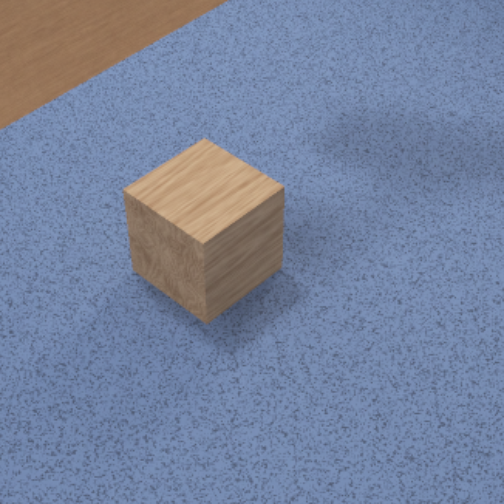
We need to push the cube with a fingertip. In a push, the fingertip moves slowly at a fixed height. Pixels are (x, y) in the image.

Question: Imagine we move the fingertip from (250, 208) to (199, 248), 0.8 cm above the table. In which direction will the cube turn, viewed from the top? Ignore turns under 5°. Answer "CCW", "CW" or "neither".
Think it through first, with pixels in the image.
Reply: In the image, it goes mostly left.
The center of mass is at (205, 229). Projected to the push's height, it's at (207, 258).
The push's line passes above the center of mass.
Pushing left, above the center of mass, turns it counterclockwise.
Answer: CCW
